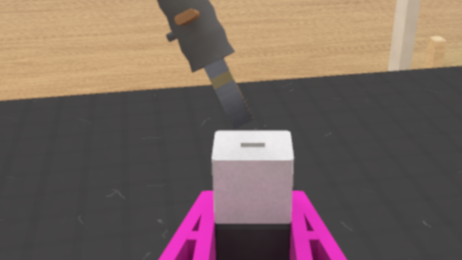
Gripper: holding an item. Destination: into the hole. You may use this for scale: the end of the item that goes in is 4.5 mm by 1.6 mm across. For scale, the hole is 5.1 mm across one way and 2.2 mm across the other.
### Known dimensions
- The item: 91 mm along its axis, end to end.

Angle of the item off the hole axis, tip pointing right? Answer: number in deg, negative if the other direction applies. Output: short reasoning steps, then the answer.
Tip at (244, 124)
20 mm back along its center line: (200, 36)
If it were straight, that would be at (243, 29)
The difference has a component of 44.0 px left
At about 5.06 px/mm, that's 44.0 / 5.06 = 8.7 mm
Its rear end leans asin(8.7 / 20) = 26° that way, so its tip points right
Answer: 26

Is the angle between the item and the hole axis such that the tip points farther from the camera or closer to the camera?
Closer

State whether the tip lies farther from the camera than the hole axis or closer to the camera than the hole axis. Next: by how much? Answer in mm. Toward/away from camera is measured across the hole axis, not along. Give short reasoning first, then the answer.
Tip at (244, 124), hole at (252, 144)
Gap along the axis ≈ 3.7 mm
Pushed straight in, it lands at (244, 140)
Its miss has a component of 4.4 px farther from the camera
Scale that way ≈ 2.13 px/mm
Offset = 4.4 / 2.13 = 2.1 mm
Answer: Farther, 2.1 mm
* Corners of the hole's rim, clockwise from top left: (240, 142), (264, 142), (265, 147), (240, 147)
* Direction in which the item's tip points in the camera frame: [0.44, 0.89, 0.14]
